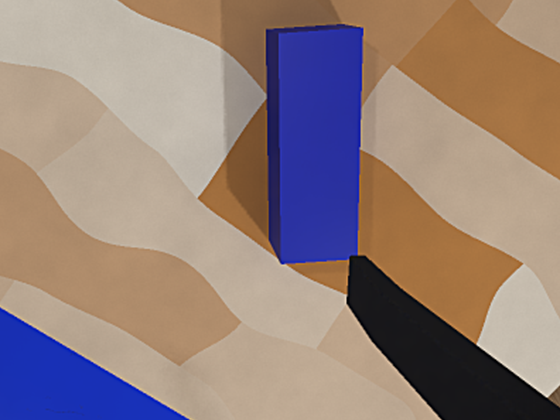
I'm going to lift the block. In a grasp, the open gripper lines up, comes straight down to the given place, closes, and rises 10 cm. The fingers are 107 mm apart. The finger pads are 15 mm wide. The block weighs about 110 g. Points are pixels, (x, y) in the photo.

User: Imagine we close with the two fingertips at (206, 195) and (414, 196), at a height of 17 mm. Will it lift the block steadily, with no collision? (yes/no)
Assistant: yes
